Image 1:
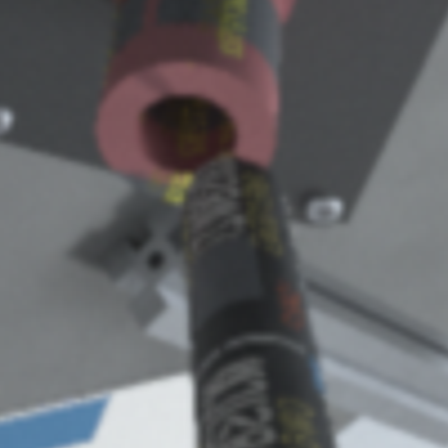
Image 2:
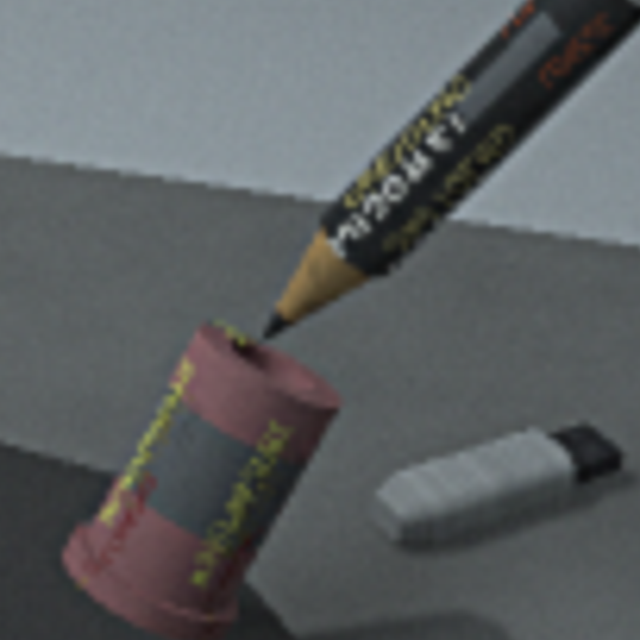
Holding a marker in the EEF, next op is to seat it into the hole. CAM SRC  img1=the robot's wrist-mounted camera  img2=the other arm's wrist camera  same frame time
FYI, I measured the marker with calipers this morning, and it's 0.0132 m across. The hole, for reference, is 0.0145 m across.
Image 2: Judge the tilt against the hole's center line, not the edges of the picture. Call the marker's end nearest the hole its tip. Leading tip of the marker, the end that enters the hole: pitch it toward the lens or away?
Toward the lens
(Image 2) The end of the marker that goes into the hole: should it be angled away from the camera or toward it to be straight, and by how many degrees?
Toward the camera, 16°
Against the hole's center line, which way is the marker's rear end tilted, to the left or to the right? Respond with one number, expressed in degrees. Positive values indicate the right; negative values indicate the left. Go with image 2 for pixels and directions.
14
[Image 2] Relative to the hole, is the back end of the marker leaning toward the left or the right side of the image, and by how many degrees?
Toward the right side, 14 degrees
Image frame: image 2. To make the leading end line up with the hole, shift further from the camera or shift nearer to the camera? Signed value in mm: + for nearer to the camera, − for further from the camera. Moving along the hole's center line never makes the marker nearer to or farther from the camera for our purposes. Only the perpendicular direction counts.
-5.2
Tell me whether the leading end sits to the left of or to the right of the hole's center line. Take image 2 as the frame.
left
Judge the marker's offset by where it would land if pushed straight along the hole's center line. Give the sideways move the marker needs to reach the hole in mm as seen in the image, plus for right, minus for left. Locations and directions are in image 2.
+2.8 mm
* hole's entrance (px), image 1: [186, 134]
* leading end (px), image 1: [227, 154]
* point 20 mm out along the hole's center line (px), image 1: [176, 230]
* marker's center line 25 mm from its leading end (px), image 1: [235, 219]
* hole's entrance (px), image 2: [271, 364]
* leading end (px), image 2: [266, 335]
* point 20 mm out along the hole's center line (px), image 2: [334, 250]
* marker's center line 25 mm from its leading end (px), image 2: [375, 224]
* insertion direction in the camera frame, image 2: [-0.48, 0.84, 0.26]
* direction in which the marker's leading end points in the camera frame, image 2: [-0.65, 0.60, 0.48]
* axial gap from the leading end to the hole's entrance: 4.7 mm
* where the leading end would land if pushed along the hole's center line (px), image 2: [251, 362]
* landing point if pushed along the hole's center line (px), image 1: [228, 133]
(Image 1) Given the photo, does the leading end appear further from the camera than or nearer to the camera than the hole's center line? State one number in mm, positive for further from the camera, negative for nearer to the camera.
-1.0
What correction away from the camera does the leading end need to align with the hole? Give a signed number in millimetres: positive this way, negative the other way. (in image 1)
1.0
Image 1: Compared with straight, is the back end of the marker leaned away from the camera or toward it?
Toward the camera
